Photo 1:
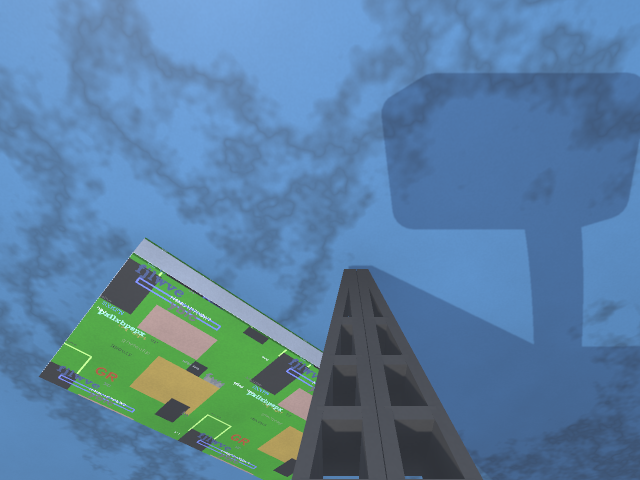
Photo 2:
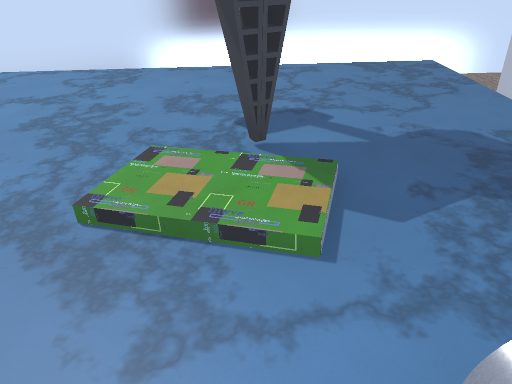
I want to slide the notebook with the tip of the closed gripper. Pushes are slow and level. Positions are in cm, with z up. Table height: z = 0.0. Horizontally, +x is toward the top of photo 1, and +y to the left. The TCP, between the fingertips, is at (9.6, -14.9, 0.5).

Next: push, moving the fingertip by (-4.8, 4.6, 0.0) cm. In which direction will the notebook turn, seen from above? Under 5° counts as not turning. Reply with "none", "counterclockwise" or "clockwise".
none
